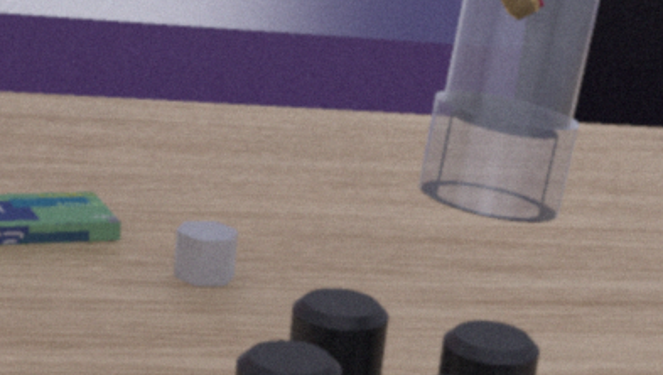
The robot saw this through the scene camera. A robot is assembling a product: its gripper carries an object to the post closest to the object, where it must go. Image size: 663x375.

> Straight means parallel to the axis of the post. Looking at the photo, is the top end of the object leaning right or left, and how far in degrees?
Right, 4°
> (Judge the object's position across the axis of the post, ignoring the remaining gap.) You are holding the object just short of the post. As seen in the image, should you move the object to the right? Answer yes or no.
Yes
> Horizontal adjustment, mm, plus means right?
5 mm
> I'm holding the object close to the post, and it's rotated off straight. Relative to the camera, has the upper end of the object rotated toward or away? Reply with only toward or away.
away
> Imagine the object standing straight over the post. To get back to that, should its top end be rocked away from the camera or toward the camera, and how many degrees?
Toward the camera, 5 degrees.
